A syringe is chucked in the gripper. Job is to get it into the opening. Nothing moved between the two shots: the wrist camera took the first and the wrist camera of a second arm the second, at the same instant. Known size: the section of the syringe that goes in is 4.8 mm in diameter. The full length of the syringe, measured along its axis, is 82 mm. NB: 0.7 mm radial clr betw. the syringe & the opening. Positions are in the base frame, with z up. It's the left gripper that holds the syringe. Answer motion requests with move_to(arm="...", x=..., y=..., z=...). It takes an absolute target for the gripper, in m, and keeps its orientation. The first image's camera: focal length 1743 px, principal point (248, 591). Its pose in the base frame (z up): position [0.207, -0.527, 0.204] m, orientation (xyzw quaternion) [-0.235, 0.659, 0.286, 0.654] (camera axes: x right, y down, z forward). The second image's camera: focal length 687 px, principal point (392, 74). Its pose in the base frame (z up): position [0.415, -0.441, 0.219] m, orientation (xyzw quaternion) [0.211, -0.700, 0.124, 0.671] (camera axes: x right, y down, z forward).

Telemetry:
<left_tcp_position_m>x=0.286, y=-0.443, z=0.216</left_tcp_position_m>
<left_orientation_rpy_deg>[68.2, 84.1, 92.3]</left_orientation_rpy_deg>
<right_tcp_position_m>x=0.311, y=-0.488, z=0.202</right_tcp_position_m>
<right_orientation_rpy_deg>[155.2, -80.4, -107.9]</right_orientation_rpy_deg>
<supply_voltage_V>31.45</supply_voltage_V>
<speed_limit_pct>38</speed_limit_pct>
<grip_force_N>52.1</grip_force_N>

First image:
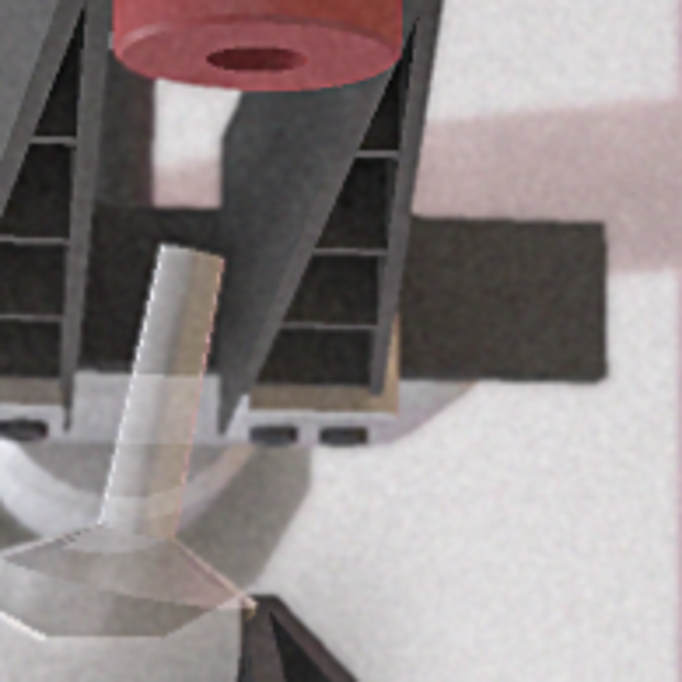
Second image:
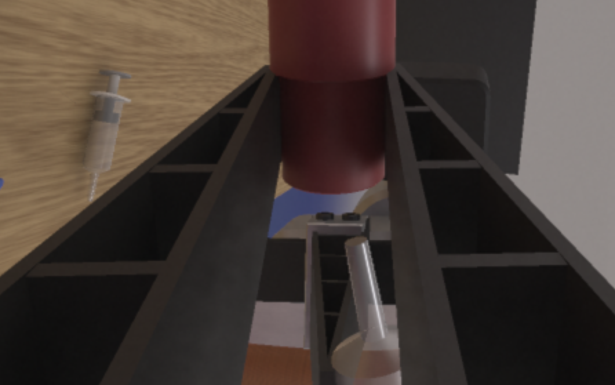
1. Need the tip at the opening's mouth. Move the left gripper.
move_to(arm="left", x=0.293, y=-0.452, z=0.211)
